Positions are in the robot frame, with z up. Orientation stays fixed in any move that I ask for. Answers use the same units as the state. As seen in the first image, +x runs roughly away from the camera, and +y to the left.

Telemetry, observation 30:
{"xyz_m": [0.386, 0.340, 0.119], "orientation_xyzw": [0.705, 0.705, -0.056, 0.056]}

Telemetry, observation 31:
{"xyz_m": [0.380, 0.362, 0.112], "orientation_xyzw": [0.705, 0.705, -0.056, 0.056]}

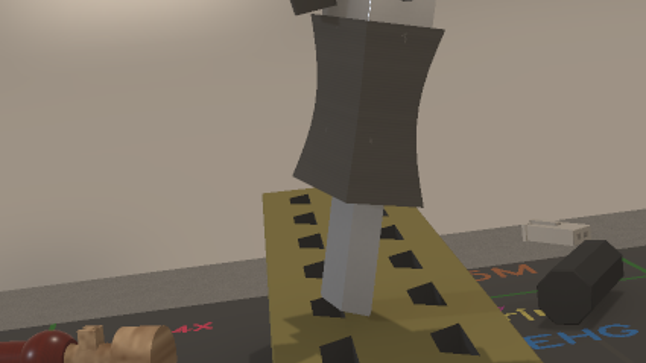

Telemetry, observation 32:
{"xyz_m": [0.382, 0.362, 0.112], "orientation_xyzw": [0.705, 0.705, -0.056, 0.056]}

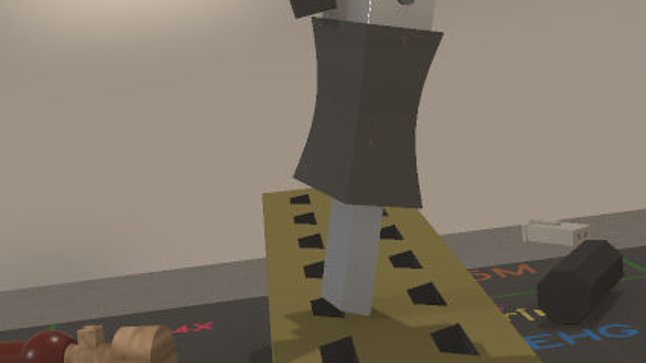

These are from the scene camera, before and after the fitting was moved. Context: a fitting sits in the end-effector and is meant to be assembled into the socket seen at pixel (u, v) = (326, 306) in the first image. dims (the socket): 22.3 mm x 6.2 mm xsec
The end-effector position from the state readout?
[0.382, 0.362, 0.112]

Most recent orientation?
[0.705, 0.705, -0.056, 0.056]

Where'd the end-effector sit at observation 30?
[0.386, 0.340, 0.119]
